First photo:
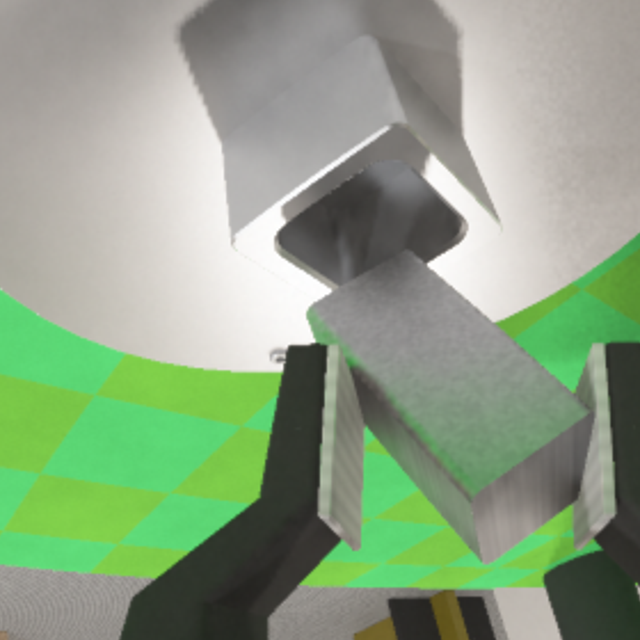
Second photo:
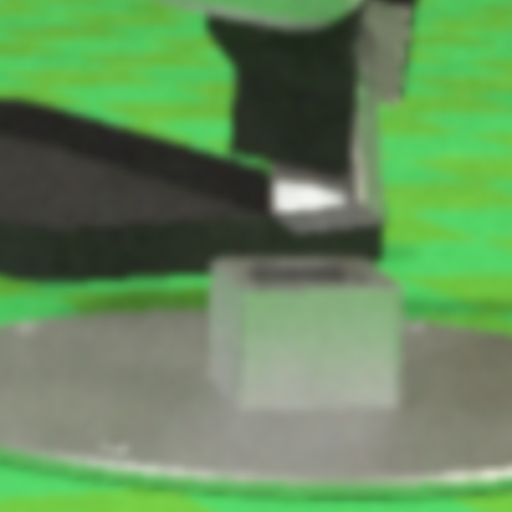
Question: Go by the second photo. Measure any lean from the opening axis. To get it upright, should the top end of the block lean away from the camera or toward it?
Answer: toward
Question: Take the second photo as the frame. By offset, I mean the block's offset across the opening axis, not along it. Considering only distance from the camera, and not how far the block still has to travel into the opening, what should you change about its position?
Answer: Move it farther from the camera
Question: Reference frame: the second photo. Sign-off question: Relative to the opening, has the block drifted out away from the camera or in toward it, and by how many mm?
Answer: In toward the camera, 4.5 mm
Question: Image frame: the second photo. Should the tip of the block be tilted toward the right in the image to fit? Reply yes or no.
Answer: no
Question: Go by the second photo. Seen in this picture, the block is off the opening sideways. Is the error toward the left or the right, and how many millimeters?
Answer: Toward the right, 3.8 mm
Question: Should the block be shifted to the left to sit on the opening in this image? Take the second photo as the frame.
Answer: Yes
